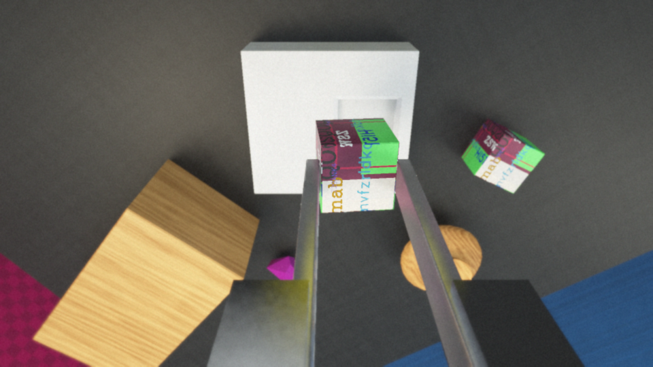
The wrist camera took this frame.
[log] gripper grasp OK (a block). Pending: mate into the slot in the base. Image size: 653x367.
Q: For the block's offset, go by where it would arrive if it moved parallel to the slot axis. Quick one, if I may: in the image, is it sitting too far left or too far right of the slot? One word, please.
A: left

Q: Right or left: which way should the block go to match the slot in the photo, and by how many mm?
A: Right, 9 mm

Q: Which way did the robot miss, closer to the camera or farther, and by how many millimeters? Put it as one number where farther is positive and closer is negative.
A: -9 mm

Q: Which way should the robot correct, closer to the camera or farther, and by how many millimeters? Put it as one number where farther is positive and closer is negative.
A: +9 mm

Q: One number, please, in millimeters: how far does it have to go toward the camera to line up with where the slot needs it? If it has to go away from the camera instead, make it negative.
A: -9 mm

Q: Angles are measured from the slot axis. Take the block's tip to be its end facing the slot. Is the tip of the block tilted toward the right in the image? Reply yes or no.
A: no
